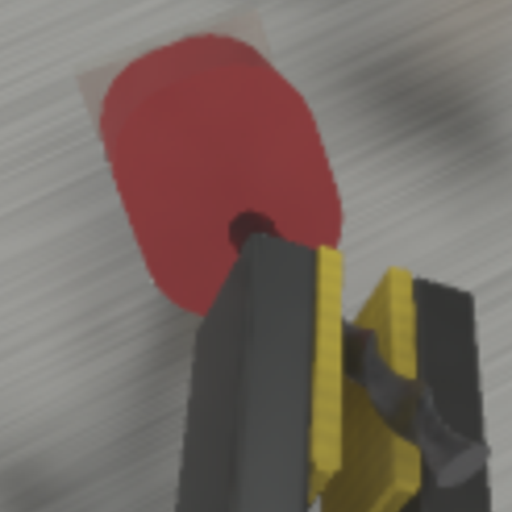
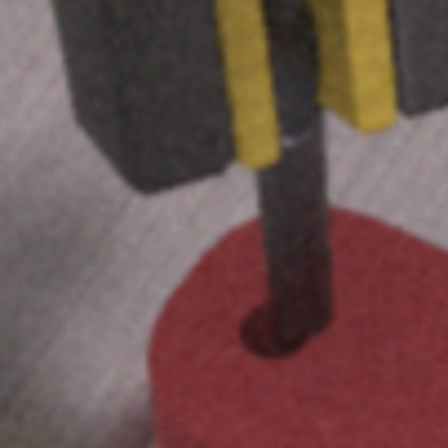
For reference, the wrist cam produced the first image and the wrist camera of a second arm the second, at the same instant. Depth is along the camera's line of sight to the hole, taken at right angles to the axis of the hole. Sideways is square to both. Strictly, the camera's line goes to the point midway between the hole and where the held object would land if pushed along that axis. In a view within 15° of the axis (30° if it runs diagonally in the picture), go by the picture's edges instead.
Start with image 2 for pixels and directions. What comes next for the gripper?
Tilt the held workpiece's tail end 3.1° to the right and 4.0° away from the viewer, pivoting on its leading end. Shift the held workpiece 2.1 mm to the left. Then slide it straight in.

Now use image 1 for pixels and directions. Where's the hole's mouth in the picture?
(253, 234)

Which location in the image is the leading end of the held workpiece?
(246, 229)

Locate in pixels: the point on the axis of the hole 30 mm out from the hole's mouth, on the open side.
(310, 333)

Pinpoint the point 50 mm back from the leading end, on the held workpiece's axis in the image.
(411, 408)

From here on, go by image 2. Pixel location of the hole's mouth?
(274, 330)

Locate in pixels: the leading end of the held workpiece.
(302, 315)

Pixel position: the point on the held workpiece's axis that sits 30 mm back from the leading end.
(283, 81)

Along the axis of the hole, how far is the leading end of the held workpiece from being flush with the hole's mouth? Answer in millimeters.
2.8 mm

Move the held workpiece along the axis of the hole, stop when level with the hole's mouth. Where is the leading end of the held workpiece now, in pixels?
(302, 334)

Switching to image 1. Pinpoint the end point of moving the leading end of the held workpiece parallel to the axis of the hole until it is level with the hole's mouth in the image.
(242, 222)

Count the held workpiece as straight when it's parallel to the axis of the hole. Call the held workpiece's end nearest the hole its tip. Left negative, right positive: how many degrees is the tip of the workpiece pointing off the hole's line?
-4.9°

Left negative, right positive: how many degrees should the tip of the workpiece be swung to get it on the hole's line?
4.9°
